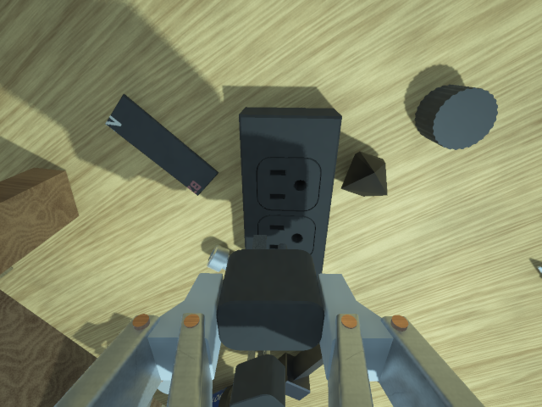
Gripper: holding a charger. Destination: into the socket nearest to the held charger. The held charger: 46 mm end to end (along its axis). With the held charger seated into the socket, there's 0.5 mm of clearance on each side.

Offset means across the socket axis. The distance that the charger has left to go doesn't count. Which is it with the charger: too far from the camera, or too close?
Too close to the camera, 2.5 mm.
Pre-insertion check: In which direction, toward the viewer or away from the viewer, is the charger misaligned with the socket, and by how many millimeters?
Toward the viewer, 2.5 mm
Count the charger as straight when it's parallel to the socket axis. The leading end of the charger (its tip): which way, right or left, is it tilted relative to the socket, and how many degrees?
Left, 3°
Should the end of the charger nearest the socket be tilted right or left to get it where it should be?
right
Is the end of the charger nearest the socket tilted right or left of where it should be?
left
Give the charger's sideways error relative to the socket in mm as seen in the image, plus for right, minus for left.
-7.8 mm
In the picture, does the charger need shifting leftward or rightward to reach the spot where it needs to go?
It needs shifting rightward.
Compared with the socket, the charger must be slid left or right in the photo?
Right
